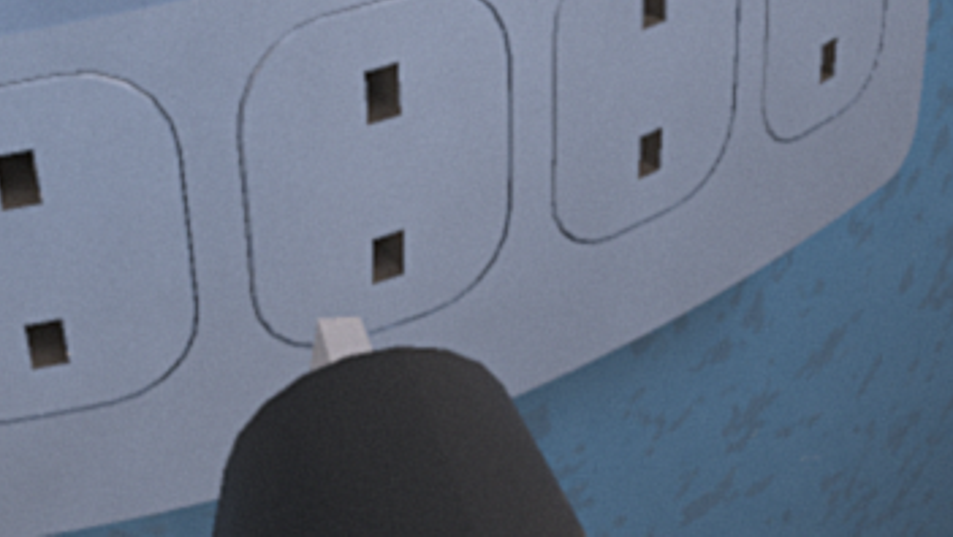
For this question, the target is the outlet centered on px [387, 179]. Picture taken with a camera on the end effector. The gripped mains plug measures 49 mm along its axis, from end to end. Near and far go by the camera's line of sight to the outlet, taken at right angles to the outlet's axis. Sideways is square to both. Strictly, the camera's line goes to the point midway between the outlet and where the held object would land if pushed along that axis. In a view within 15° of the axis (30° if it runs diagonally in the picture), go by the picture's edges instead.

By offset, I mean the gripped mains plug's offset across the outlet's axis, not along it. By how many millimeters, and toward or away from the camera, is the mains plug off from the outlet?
4 mm away from the camera.
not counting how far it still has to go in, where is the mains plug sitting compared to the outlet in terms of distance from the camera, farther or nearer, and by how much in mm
farther, 4 mm
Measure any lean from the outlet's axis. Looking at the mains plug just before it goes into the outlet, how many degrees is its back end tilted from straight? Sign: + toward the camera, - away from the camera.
+9°
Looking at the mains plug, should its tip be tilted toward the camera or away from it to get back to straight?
toward
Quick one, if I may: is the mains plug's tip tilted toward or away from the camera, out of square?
Away
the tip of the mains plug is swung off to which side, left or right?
right
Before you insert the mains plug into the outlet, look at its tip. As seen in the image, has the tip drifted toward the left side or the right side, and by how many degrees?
The right side, 9 degrees
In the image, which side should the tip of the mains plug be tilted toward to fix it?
Left
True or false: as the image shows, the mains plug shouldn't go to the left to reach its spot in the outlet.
True
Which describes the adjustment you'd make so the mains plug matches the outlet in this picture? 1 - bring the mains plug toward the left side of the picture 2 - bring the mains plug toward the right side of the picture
2
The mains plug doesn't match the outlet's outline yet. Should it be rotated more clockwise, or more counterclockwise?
It should be rotated more counterclockwise.
